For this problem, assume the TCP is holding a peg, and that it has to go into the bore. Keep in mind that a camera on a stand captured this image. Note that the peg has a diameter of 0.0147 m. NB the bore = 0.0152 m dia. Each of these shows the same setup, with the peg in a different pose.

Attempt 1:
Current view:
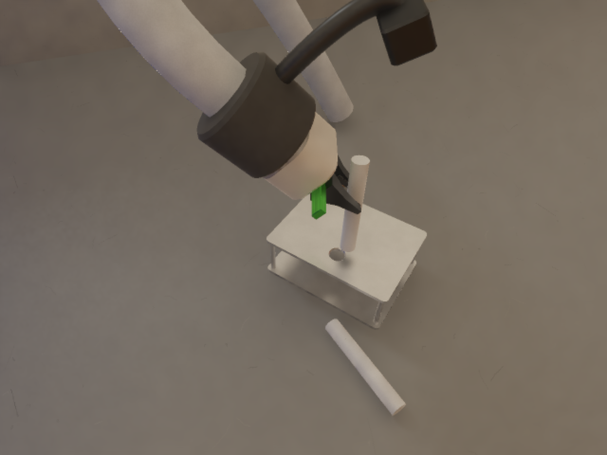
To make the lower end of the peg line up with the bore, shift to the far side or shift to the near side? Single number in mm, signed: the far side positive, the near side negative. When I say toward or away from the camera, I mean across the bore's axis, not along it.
-1.9

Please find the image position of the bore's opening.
(337, 254)

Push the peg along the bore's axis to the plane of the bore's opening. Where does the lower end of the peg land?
(346, 254)

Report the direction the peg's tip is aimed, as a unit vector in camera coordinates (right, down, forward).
[-0.04, 0.75, 0.66]

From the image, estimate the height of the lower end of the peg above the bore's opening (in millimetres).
11.7 mm

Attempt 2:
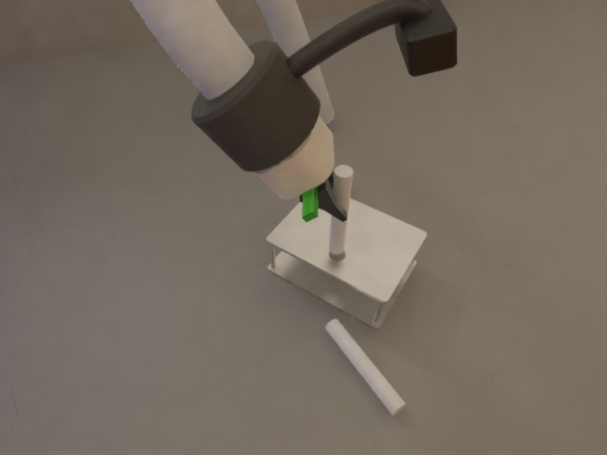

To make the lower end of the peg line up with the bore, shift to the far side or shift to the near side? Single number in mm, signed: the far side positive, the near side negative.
1.9

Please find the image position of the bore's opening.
(337, 254)

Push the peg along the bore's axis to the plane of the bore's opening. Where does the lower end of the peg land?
(335, 255)

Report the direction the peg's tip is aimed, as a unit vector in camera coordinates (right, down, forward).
[0.00, 0.66, 0.75]

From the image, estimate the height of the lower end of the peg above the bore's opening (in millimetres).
11.2 mm

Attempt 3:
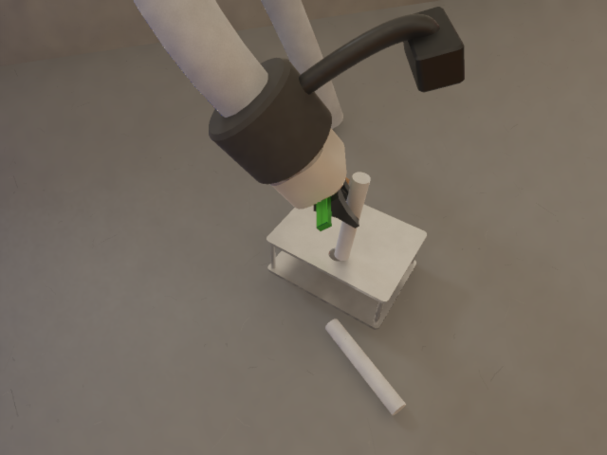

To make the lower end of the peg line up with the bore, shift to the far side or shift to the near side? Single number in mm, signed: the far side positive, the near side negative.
0.6

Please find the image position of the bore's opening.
(337, 254)

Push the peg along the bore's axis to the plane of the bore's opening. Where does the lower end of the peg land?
(341, 255)

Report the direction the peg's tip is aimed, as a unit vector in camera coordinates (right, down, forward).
[-0.10, 0.69, 0.71]

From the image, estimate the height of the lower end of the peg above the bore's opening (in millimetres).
1.0 mm

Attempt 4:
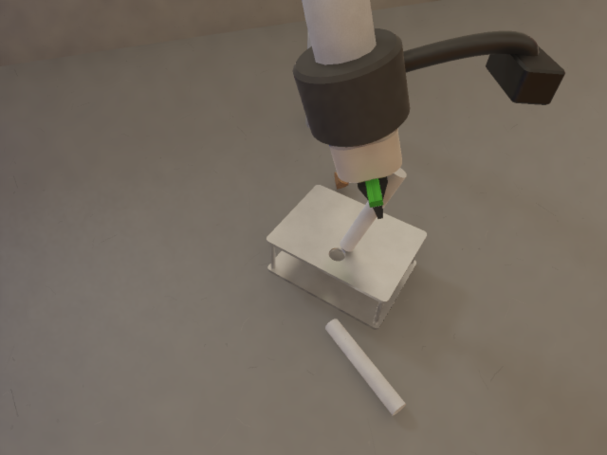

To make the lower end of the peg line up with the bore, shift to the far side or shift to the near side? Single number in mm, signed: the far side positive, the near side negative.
-8.3

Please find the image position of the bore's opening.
(337, 254)

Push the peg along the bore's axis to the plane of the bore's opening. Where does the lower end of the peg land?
(346, 249)

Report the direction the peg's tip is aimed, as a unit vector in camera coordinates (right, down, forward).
[-0.38, 0.67, 0.64]

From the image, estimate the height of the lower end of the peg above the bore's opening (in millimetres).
5.0 mm

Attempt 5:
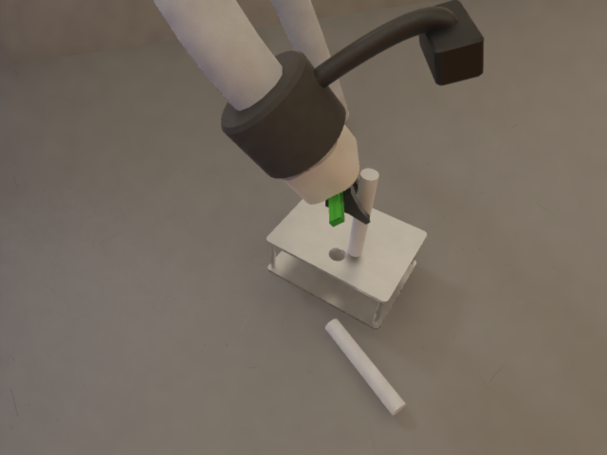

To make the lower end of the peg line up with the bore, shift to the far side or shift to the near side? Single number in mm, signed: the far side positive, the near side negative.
-4.2

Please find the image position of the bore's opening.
(337, 254)

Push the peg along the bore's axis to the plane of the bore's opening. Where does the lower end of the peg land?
(354, 254)

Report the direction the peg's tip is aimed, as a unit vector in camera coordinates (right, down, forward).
[-0.03, 0.68, 0.74]

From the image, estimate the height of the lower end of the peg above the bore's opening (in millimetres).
5.0 mm

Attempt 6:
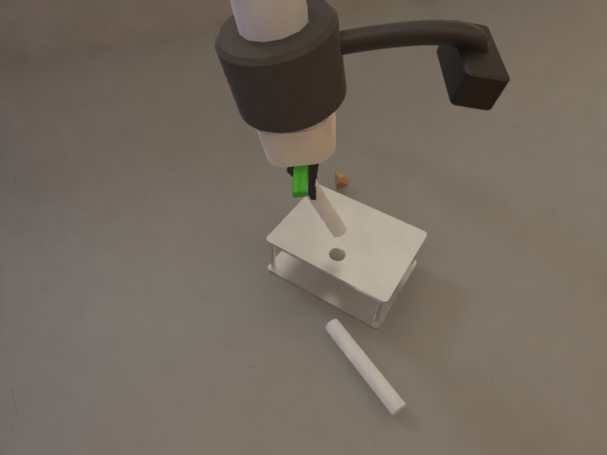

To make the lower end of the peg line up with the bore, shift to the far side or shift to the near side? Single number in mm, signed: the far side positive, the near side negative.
-3.1

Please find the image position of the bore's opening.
(337, 254)

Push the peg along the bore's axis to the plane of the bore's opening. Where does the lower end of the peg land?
(336, 251)

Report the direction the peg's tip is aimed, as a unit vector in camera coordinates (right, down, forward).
[0.49, 0.68, 0.54]

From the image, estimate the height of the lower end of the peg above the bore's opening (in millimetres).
29.3 mm

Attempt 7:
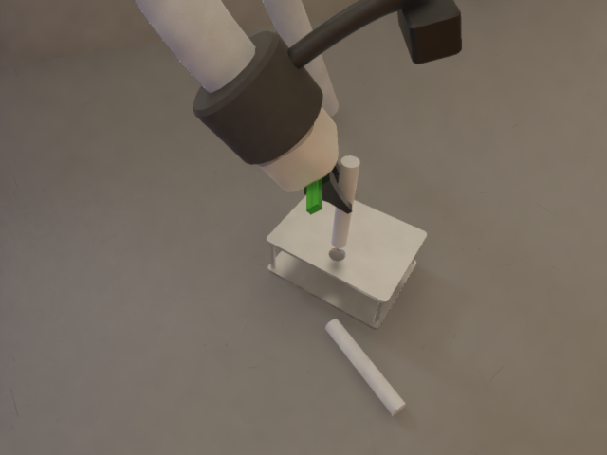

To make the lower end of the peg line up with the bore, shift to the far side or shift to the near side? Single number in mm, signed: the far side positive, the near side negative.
0.0

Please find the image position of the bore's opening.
(337, 254)

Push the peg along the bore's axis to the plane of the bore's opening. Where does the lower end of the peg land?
(337, 254)

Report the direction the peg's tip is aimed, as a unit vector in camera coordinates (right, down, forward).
[-0.03, 0.68, 0.74]

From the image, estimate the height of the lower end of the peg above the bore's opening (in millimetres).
18.0 mm

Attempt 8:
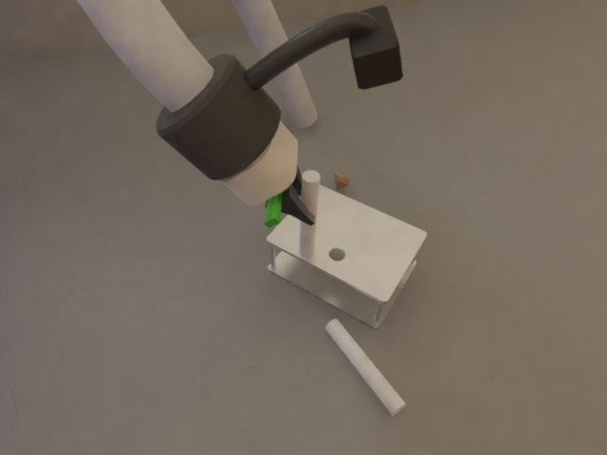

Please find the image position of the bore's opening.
(337, 254)

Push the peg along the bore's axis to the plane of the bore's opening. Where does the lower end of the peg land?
(306, 251)

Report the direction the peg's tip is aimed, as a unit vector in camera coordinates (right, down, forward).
[-0.03, 0.68, 0.74]

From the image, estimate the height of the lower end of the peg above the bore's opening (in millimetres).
0.1 mm
